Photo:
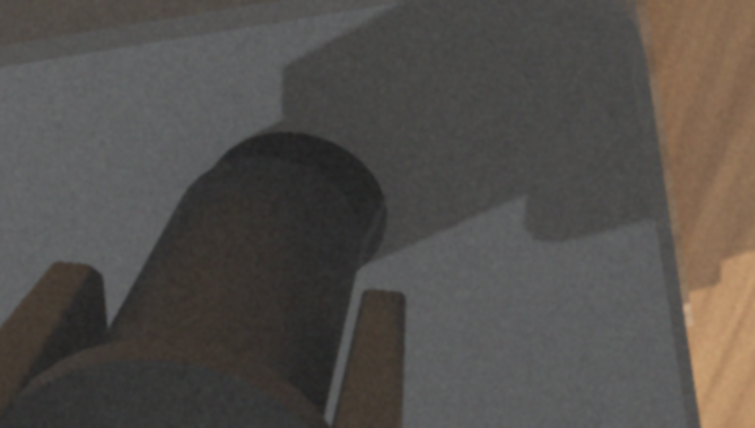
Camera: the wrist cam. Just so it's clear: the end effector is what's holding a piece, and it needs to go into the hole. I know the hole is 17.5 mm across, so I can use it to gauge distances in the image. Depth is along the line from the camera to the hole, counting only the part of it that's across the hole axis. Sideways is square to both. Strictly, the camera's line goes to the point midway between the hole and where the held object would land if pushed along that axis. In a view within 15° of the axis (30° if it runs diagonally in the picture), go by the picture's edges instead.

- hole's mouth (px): (295, 211)
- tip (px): (267, 240)
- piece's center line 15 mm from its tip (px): (228, 341)
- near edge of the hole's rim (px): (322, 138)
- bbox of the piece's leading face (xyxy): [172, 156, 360, 320]
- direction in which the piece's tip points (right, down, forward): [-0.01, -0.35, 0.93]
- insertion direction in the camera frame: [0.03, -0.43, 0.90]
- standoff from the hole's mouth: 4 mm
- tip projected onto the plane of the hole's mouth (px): (276, 215)
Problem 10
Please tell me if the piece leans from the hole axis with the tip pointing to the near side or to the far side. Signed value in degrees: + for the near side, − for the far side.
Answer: -5
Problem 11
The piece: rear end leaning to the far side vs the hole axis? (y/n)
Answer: no
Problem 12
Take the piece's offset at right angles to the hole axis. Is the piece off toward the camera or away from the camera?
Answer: away from the camera
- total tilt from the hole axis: 5°
